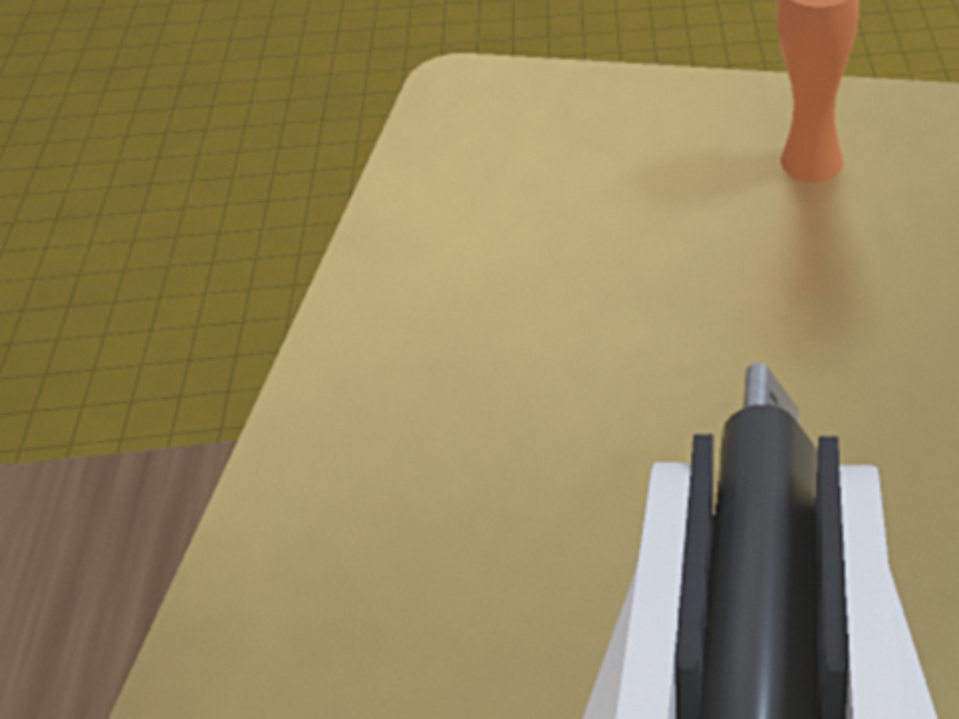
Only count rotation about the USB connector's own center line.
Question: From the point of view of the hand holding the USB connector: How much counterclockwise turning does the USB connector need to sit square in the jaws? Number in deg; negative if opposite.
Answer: -31

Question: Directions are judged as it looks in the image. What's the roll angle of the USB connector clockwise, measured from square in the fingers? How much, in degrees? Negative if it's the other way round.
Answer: -31

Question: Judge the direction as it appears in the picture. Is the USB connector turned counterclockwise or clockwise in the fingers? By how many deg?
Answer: 31 degrees counterclockwise
